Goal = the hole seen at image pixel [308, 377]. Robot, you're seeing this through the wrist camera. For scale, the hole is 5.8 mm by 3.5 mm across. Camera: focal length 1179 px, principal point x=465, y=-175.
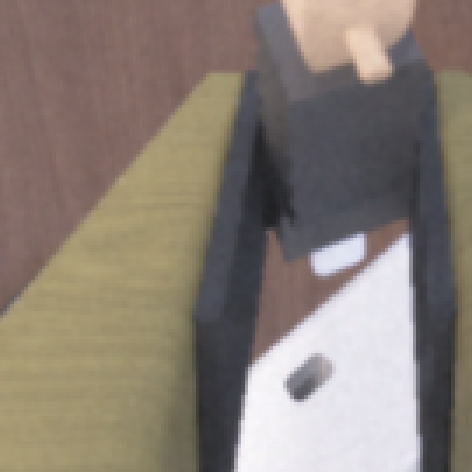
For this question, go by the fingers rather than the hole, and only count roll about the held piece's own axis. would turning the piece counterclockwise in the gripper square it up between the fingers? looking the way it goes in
no

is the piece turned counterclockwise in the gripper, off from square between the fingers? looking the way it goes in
yes

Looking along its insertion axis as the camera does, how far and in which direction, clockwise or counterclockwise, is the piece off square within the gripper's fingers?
It's 20.9° counterclockwise off square in the fingers.

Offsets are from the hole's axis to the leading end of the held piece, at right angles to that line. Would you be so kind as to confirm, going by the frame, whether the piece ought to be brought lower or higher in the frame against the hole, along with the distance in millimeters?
Lower, 6.8 mm

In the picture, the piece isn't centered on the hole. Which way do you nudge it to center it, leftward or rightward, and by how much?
Leftward, 2.8 mm

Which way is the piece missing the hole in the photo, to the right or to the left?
It's missing it to the right.

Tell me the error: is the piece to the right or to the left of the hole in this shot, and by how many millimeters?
To the right, 2.8 millimeters

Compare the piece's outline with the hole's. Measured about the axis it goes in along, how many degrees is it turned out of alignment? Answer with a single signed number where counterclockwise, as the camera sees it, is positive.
-18.6 degrees

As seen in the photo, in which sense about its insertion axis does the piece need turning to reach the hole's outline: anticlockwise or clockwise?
anticlockwise

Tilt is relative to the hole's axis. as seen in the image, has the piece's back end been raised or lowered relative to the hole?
it's been raised.
